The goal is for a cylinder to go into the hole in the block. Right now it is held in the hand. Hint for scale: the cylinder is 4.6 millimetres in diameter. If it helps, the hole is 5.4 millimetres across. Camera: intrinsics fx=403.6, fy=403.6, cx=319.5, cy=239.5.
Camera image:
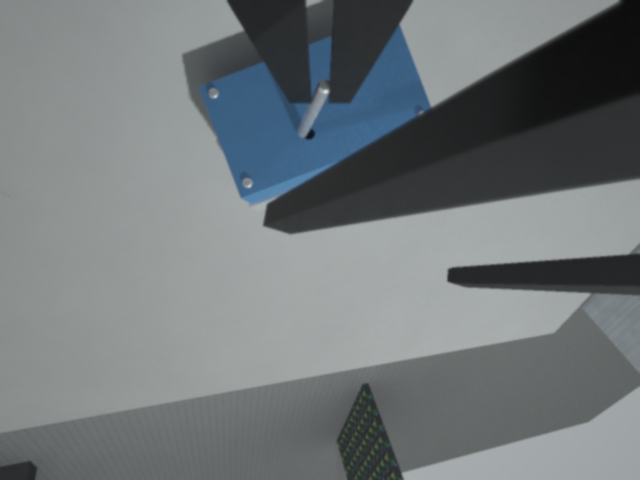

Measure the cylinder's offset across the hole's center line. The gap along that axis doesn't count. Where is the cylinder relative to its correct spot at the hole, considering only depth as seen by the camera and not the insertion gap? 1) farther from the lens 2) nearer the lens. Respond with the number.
1
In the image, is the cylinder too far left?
Yes
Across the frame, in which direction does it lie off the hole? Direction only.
left
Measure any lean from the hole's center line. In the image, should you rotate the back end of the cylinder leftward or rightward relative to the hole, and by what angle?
Leftward, 10°
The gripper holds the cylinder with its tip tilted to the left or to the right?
The tip is tilted to the left.
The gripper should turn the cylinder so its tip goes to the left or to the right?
So the tip goes to the right.
